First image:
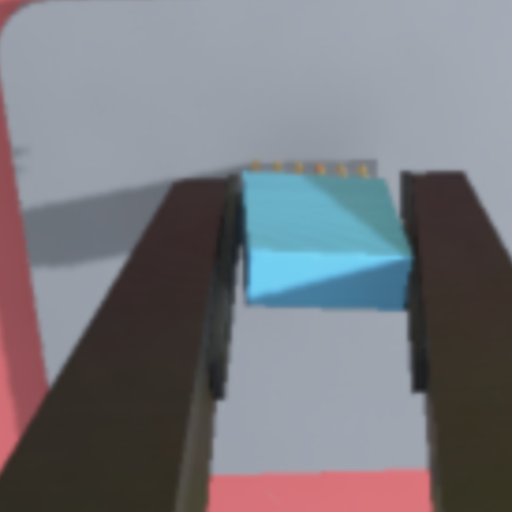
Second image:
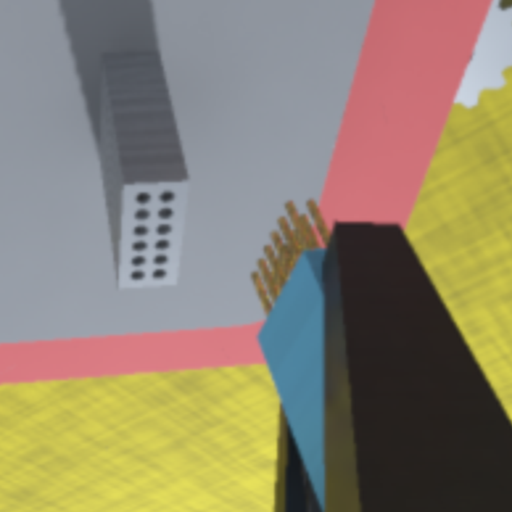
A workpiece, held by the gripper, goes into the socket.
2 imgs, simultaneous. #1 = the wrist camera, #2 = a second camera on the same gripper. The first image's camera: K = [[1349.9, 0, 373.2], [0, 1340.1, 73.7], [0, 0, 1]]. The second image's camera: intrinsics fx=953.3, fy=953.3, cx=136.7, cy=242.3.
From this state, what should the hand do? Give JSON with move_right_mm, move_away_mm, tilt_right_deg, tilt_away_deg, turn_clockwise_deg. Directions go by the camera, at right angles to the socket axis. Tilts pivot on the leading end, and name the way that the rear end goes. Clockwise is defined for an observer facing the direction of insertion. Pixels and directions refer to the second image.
{"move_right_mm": -13.8, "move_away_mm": -3.8, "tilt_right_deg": -6, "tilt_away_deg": -8, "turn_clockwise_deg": -7}

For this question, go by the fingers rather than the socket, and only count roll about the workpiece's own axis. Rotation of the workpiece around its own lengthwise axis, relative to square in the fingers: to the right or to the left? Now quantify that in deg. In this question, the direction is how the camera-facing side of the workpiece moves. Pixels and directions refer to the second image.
right, 7°
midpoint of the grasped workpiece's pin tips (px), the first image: (307, 176)
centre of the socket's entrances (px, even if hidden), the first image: (313, 270)
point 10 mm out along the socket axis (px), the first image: (311, 316)
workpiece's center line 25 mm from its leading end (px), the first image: (325, 264)
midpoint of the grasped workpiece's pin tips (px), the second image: (281, 239)
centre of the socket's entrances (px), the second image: (151, 237)
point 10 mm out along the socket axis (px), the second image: (164, 309)
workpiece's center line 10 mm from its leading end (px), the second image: (313, 314)
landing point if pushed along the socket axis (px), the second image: (278, 230)
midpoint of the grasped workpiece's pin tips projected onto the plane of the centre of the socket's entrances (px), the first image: (308, 170)
